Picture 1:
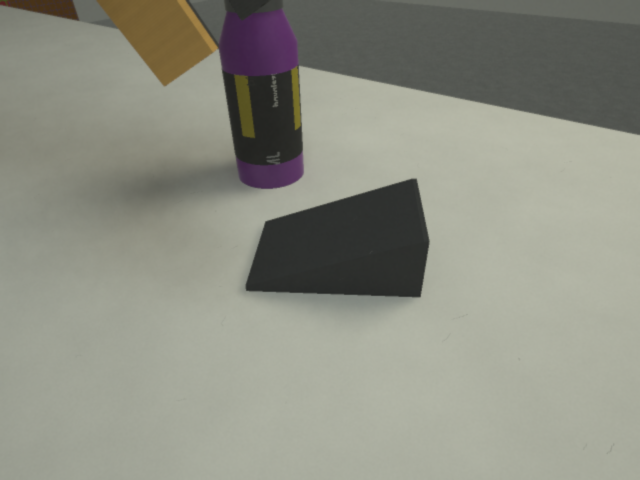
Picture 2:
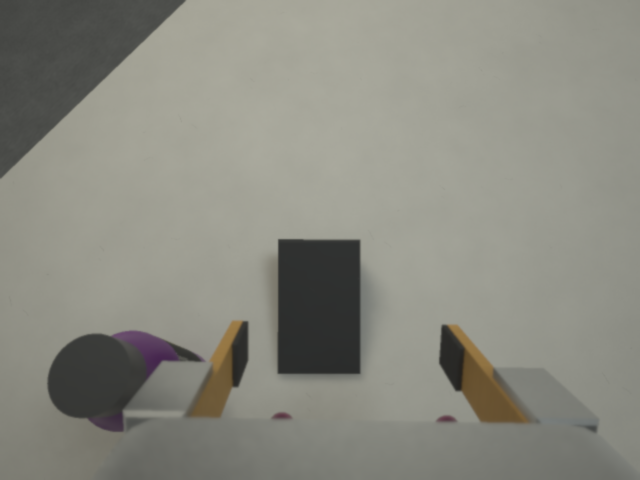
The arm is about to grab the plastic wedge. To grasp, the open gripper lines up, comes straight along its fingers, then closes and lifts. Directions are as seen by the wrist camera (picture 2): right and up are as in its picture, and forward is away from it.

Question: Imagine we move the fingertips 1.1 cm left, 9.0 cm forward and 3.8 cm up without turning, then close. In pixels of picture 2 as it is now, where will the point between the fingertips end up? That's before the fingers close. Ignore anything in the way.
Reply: (317, 240)

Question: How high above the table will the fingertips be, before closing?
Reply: 2.5 cm

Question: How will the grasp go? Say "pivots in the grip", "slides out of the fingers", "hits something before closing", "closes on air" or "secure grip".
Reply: secure grip
